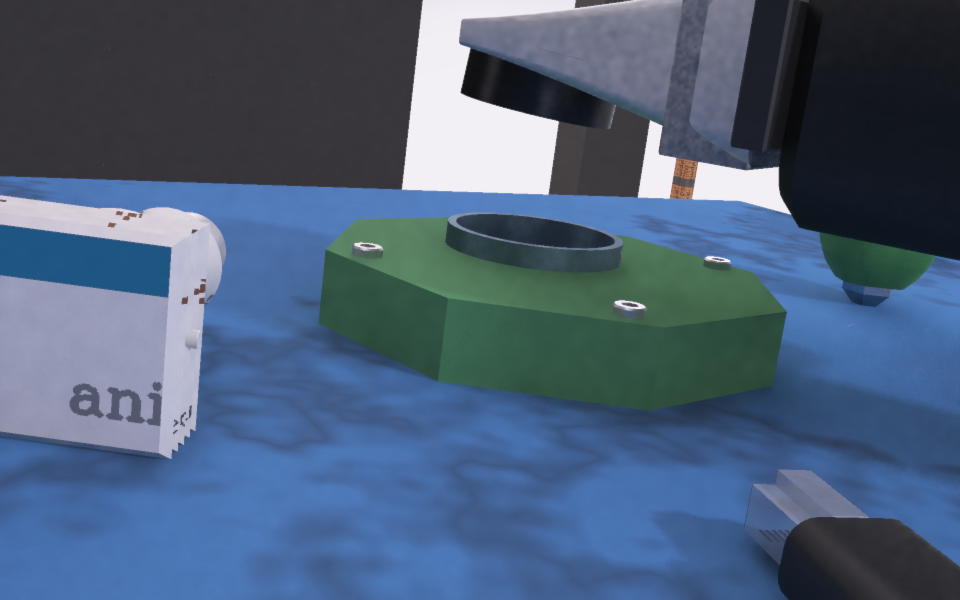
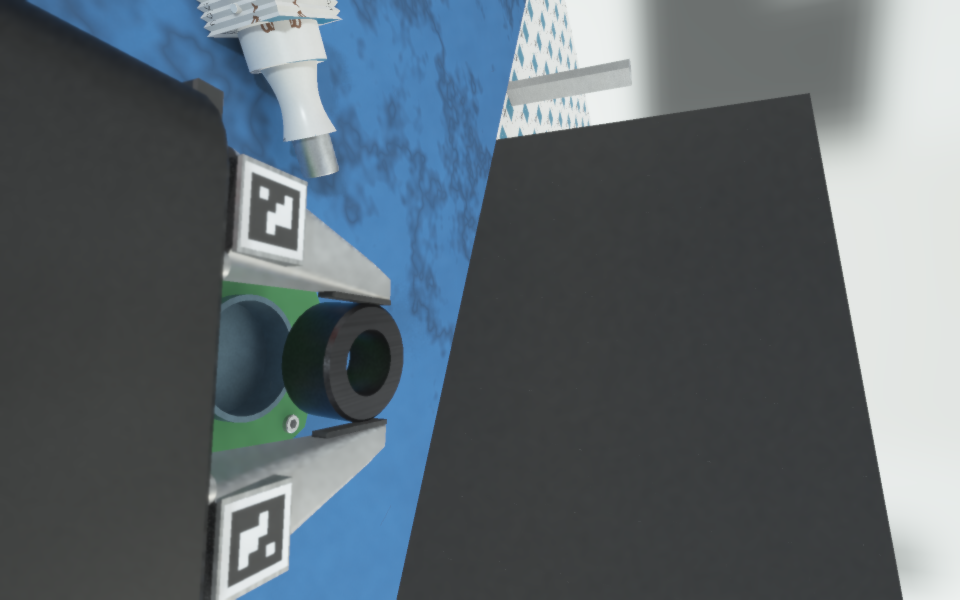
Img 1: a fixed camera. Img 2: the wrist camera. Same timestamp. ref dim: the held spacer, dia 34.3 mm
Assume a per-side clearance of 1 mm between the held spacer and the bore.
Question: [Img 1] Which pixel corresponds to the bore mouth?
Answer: [535, 230]
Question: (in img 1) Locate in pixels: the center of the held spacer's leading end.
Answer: [535, 110]
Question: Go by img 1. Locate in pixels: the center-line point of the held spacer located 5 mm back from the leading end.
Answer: [540, 87]
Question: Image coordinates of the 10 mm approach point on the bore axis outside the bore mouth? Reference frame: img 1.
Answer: [541, 186]
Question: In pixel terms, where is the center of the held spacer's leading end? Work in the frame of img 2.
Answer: [327, 358]
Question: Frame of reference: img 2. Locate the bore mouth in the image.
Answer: [250, 357]
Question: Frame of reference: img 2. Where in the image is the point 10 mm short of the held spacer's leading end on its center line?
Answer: [352, 360]
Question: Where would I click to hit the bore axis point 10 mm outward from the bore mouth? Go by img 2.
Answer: [275, 358]
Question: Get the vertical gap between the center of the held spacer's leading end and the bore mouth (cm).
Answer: 2.65
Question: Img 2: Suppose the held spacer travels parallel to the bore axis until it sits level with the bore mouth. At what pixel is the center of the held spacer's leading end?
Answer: [260, 356]
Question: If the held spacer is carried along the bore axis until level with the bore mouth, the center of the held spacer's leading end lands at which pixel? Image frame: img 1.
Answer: [519, 226]
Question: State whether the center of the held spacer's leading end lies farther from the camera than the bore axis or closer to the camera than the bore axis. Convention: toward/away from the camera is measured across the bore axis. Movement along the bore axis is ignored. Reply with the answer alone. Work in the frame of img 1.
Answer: farther
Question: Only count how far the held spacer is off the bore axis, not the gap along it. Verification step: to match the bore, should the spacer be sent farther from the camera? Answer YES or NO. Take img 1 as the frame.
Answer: NO
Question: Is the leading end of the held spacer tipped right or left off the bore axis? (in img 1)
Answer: left
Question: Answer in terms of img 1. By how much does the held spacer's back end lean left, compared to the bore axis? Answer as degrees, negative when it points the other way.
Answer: -6.1
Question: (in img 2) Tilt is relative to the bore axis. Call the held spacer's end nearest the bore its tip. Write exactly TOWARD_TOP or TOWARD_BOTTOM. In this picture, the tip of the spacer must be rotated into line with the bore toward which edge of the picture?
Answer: TOWARD_BOTTOM
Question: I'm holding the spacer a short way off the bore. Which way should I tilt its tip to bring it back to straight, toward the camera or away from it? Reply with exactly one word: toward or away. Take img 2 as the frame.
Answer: toward
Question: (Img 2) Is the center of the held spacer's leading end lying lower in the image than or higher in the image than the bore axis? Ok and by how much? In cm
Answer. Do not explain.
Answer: 0.06 cm higher
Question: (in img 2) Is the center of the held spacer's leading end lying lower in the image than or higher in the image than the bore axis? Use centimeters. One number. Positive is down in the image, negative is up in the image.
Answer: -0.06
